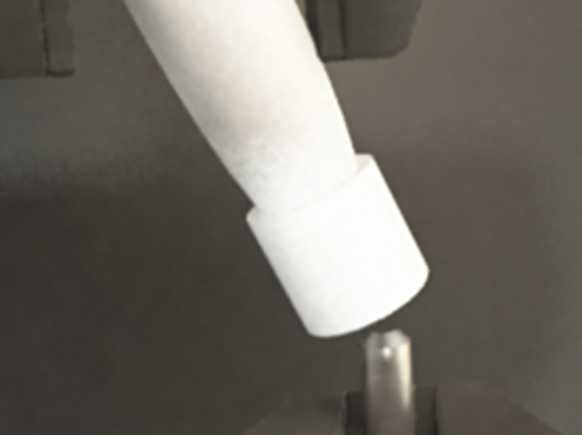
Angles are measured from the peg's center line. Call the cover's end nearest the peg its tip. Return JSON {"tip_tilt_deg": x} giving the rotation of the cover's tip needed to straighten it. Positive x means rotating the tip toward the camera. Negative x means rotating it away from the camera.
{"tip_tilt_deg": 7}

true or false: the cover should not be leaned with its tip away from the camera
true

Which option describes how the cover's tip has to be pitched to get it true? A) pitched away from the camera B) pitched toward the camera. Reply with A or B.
B

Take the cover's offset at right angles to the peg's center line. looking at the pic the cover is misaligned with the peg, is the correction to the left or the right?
to the right

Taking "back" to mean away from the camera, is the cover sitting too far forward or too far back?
too far forward

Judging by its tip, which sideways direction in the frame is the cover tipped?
Right

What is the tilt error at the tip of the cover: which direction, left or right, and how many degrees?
Right, 22°

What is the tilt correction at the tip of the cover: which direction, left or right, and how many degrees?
Left, 22°
